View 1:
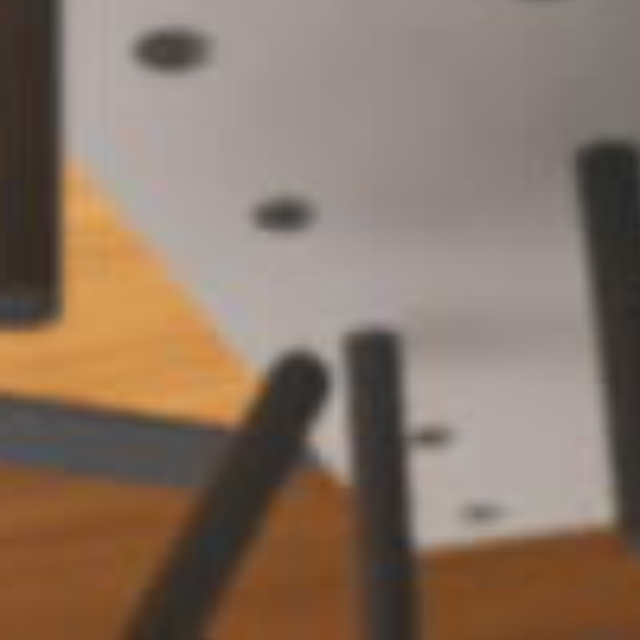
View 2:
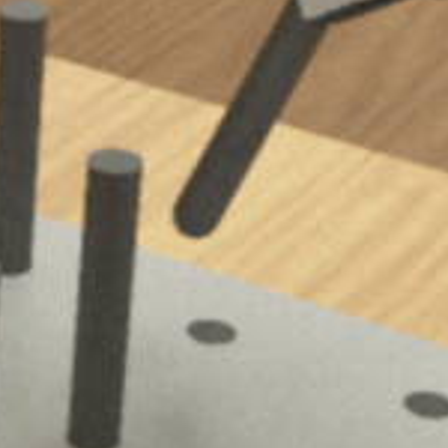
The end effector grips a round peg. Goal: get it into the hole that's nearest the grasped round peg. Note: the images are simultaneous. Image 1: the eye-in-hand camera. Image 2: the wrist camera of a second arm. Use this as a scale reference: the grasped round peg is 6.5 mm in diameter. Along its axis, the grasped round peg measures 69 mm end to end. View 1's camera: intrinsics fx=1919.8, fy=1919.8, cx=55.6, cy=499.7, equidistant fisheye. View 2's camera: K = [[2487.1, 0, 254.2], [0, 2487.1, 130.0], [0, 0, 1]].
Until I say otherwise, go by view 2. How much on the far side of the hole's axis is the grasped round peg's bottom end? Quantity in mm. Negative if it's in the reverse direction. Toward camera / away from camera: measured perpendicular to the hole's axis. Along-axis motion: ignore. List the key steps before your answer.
View 2: tip at (184, 236), hole at (211, 332)
View 1: tip at (313, 357), hole at (287, 215)
Let g be the gap along the axis, d the offset away from view 2's camera, and s the offset to the right in view 2
s ≈ -4.7 mm
In view 2 it looks 12.0 mm out along the axis: 0.87 g + 0.5 d = 12.0
In view 1 it looks 1.8 mm across the axis (right is positive): -0.76 d - 0.65 s = 1.8
Solving: g = 12.8 mm, d = 1.7 mm
Answer: 1.7
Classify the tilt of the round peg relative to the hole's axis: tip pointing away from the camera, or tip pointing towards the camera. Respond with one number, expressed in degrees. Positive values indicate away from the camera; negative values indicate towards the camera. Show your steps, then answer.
If it were straight, the round peg would be seen about 62° from end-on
It's seen about 80° from end-on
Its rear end leans 80 - 62 = 18° away from the camera, so its tip points towards the camera
Answer: -18
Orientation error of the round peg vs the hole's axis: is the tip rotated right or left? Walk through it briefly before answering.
Tip at (184, 236)
30 mm back along its center line: (297, 33)
If it were straight, that would be at (204, 22)
The difference has a component of 94.4 px right
At about 7.93 px/mm, that's 94.4 / 7.93 = 11.9 mm
Its rear end leans asin(11.9 / 30) = 23° that way, so its tip points left
Answer: left
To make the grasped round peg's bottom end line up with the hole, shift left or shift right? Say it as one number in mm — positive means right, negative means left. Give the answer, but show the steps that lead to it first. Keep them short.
Tip at (184, 236), hole at (211, 332)
Gap along the axis ≈ 12.8 mm
Pushed straight in, it lands at (176, 322)
Its miss has a component of 36.0 px left
Scale that way ≈ 7.62 px/mm
Offset = 36.0 / 7.62 = 4.7 mm
Answer: 4.7
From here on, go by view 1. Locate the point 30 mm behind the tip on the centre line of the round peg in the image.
(169, 618)
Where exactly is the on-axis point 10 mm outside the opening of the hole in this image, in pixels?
(292, 310)
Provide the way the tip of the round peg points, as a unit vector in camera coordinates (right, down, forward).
[0.48, -0.80, 0.35]
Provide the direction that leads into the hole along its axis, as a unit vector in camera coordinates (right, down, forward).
[0.00, -0.94, 0.34]
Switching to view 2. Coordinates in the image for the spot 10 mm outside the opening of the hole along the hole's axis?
(218, 265)
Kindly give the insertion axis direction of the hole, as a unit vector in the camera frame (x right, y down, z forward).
[-0.09, 0.90, 0.42]
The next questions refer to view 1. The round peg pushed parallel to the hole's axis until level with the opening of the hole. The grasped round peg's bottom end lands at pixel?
(306, 237)
